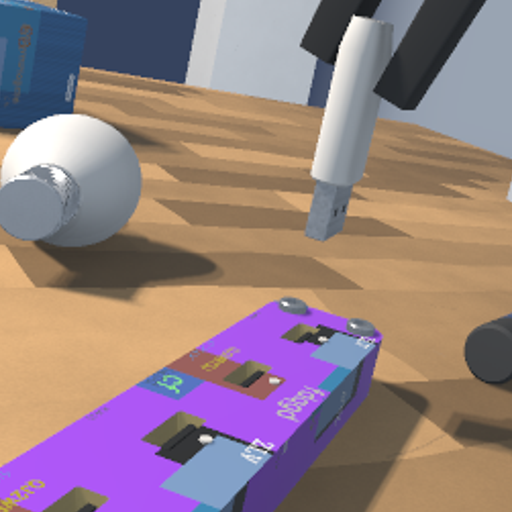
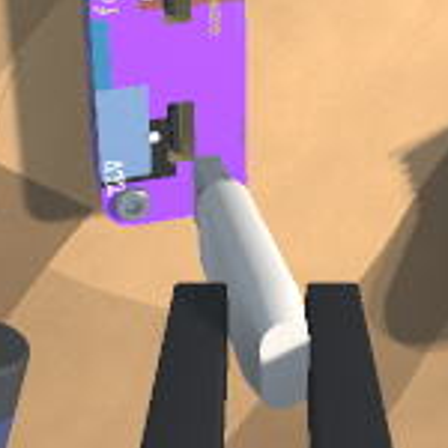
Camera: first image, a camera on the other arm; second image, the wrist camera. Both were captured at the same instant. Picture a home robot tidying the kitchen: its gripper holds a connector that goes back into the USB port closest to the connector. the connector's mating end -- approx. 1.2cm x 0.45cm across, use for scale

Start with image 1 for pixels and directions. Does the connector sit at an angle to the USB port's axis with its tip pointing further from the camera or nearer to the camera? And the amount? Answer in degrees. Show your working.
If it were straight, the connector would be seen about 77° from end-on
It's seen about 74° from end-on
Its rear end leans 77 - 74 = 3° nearer to the camera, so its tip points further from the camera
Answer: 3° further
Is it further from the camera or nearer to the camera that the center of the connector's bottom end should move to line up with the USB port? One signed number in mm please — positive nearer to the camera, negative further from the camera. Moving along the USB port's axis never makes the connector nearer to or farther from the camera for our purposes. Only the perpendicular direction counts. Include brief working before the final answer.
Image 1: tip at (323, 233), USB port at (300, 333)
Image 2: tip at (206, 187), USB port at (181, 132)
Let g be the gap along the axis, d the offset away from image 1's camera, and s the offset to the right in image 1
s ≈ 0.0 mm
In image 1 it looks 21.0 mm out along the axis: 0.94 g + 0.34 d = 21.0
In image 2 it looks 9.8 mm out along the axis: 0.51 g + 0.86 d - 0.05 s = 9.8
Solving: g = 23.2 mm, d = -2.4 mm
Answer: -2.4
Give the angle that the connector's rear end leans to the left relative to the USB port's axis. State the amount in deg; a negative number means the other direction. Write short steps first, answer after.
Tip at (323, 233)
30 mm back along its center line: (356, 92)
If it were straight, that would be at (356, 91)
The difference has a component of 0.6 px to the right
At about 5.01 px/mm, that's 0.6 / 5.01 = 0.1 mm
Its rear end leans asin(0.1 / 30) = 0° that way
Answer: 0
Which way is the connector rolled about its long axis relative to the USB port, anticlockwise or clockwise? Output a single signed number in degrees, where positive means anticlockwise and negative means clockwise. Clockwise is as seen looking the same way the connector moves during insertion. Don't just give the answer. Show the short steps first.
Across its tip, its midline runs from (313, 230) to (333, 236)
Matched to the USB port, that would run from (313, 230) to (333, 236)
So it's rolled about 0°
Answer: 0
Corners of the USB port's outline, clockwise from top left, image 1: (279, 337), (299, 322), (320, 329), (301, 344)
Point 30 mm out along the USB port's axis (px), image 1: (330, 200)
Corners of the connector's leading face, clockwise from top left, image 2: (191, 156), (219, 152), (220, 217), (194, 221)
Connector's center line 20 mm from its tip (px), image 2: (236, 255)
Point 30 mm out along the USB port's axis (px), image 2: (221, 222)
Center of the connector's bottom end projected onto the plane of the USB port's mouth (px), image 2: (177, 121)
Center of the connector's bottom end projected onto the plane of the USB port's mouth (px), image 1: (299, 337)
